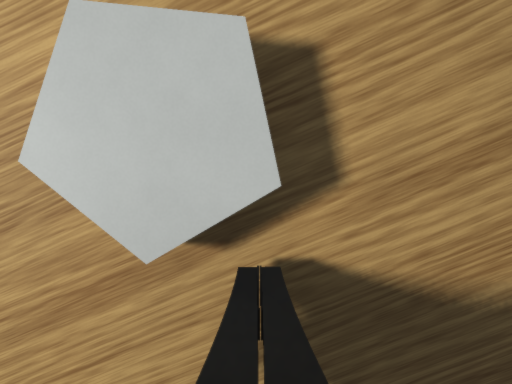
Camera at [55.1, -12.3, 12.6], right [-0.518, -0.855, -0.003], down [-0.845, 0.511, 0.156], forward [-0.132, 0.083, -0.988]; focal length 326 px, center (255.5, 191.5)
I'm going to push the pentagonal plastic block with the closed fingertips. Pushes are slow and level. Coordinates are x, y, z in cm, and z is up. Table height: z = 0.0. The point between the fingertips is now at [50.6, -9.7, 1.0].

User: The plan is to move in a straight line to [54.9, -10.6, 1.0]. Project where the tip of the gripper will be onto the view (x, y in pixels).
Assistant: [220, 171]

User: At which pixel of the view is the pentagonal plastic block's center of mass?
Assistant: [163, 131]

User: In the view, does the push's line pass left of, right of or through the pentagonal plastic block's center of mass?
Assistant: Right of it

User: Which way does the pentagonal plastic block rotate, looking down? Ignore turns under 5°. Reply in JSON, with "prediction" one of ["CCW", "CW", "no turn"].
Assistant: {"prediction": "CCW"}
